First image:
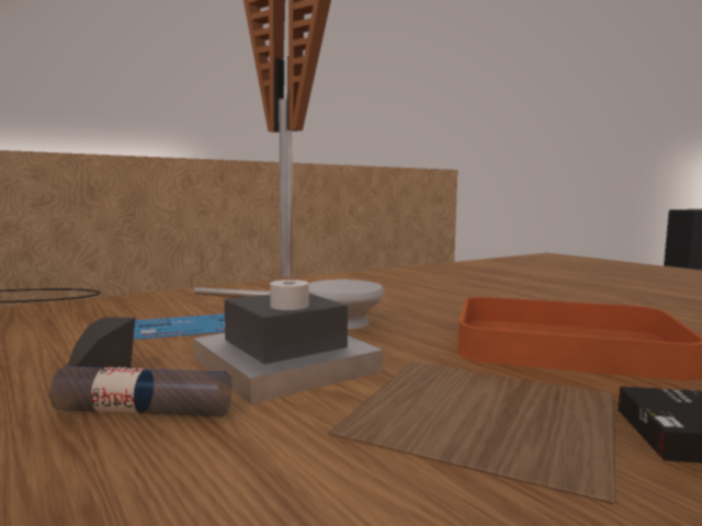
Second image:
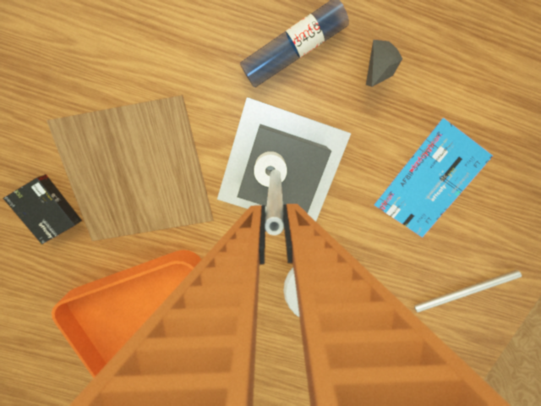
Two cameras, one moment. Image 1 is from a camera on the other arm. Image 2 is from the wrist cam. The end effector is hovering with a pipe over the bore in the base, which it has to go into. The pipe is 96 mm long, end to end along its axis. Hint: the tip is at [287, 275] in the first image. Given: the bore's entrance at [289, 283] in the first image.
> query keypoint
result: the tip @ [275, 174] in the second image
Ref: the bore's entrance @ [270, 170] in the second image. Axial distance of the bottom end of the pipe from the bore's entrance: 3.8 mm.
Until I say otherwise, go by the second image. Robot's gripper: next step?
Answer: Shift the pipe 3 mm left and 2 mm up in the image. Then guide it straight in.
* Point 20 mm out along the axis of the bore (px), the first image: [289, 247]
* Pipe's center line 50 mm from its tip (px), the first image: [286, 186]
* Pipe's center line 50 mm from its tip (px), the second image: [275, 194]
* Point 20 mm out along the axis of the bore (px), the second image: [270, 178]
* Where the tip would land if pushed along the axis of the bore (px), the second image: [275, 173]
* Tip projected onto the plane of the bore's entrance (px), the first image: [287, 282]

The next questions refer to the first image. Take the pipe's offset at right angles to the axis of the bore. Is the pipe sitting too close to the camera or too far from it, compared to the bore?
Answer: Too far

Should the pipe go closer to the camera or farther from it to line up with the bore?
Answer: Closer
